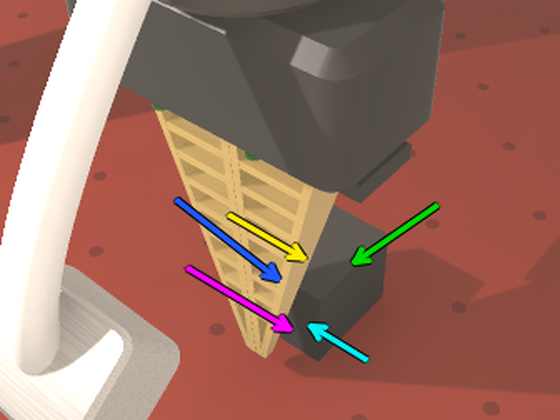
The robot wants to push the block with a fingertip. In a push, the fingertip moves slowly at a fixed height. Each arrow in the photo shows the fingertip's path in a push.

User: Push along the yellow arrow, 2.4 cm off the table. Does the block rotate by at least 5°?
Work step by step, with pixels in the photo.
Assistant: The push goes from [229, 215] to [303, 258].
In the photo, it goes mostly right.
The center of mass is at [322, 279]. Projected to the push's height, it's at [322, 269].
The push's line passes through the center of mass.
Pushing right, through the center of mass, slides it with almost no turn.
Answer: No.
